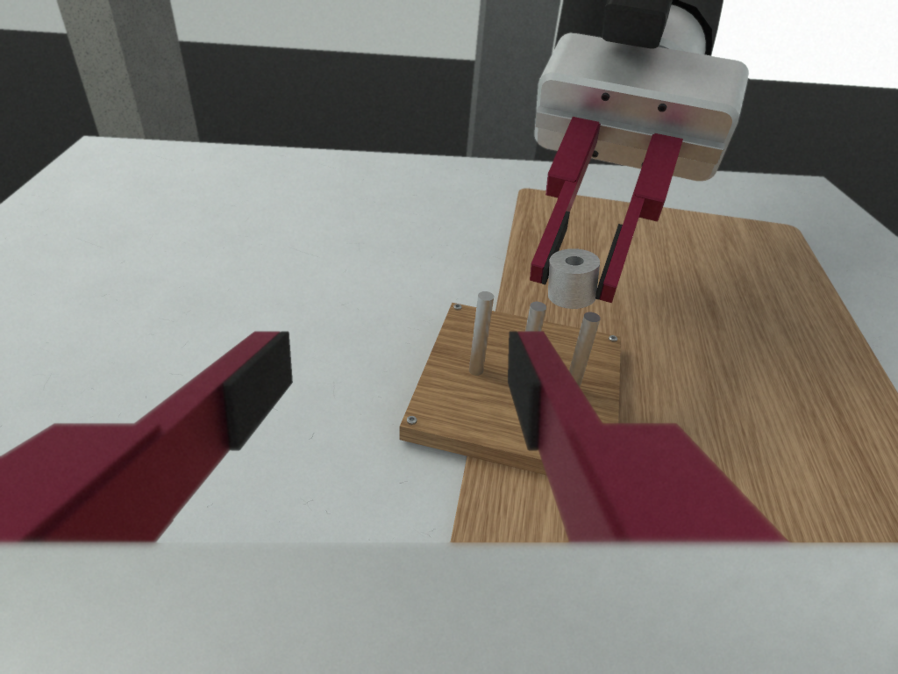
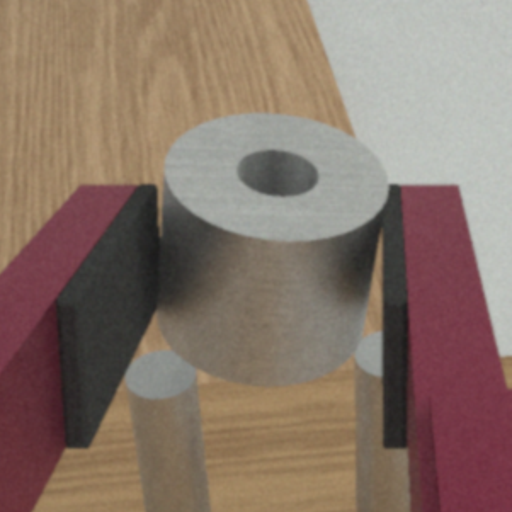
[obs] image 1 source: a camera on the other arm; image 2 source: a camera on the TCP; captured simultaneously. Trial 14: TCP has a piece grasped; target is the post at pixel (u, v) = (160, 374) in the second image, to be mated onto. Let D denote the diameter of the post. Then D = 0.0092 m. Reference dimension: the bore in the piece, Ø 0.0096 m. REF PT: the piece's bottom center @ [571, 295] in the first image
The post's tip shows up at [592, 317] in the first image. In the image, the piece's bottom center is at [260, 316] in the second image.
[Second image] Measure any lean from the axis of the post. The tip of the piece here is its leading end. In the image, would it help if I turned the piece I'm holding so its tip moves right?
Yes

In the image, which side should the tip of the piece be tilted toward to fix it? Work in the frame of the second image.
Right

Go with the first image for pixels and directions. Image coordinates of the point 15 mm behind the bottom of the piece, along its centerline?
[573, 272]

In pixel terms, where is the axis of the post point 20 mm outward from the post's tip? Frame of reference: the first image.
[600, 287]

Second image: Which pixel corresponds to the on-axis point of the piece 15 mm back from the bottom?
[272, 220]

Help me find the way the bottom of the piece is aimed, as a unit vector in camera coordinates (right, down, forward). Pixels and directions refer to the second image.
[-0.14, 0.81, 0.57]

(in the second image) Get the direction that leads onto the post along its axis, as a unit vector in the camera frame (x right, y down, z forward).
[-0.01, 0.81, 0.59]

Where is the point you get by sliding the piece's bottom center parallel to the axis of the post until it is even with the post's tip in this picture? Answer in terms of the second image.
[264, 374]

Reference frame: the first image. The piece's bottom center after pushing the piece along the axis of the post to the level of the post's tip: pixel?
[568, 310]
